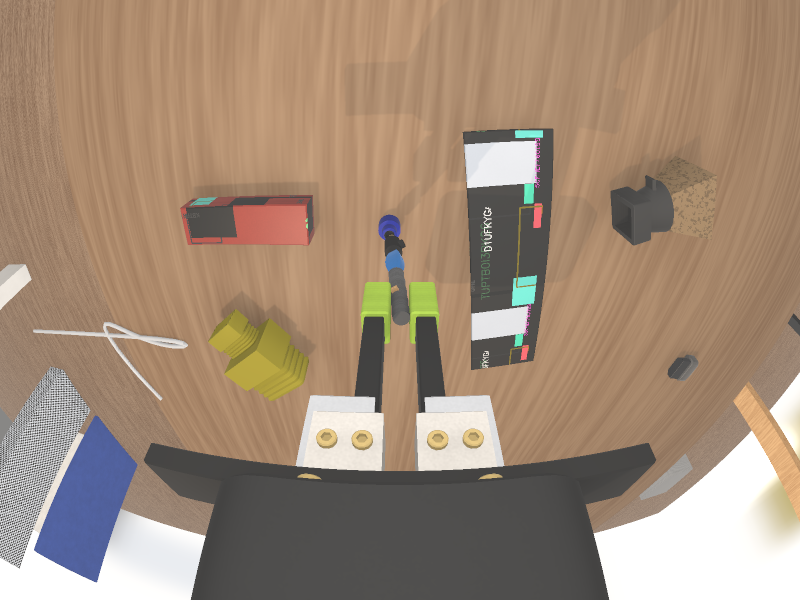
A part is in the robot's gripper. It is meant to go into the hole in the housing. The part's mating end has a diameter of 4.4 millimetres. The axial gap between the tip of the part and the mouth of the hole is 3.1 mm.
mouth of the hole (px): (389, 235)
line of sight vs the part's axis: 24 degrees
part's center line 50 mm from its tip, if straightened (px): (392, 294)
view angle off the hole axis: 25 degrees
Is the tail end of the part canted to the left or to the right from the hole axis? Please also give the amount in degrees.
right, 3 degrees
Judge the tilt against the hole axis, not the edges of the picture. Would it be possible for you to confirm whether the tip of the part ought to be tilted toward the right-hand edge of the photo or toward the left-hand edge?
It ought to be tilted toward the right-hand edge.
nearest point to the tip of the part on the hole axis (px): (389, 238)
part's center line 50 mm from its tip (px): (398, 292)
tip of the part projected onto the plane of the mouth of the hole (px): (391, 235)
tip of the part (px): (391, 238)
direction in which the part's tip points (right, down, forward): [-0.07, -0.56, 0.82]
